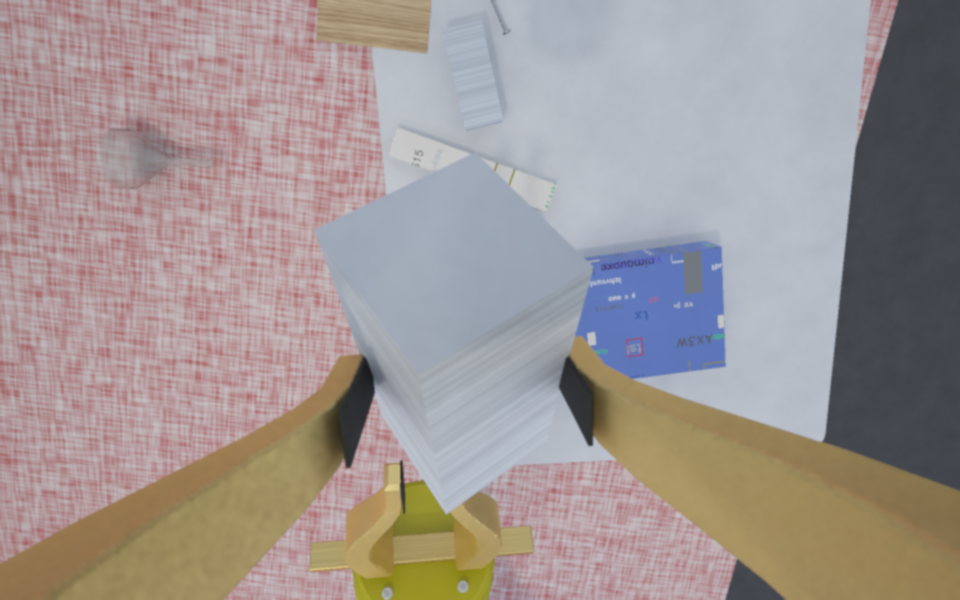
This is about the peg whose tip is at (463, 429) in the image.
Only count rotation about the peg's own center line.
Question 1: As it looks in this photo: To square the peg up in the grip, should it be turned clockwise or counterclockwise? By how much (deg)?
clockwise, 30°
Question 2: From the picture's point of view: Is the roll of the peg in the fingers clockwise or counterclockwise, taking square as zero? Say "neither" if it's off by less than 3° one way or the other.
counterclockwise
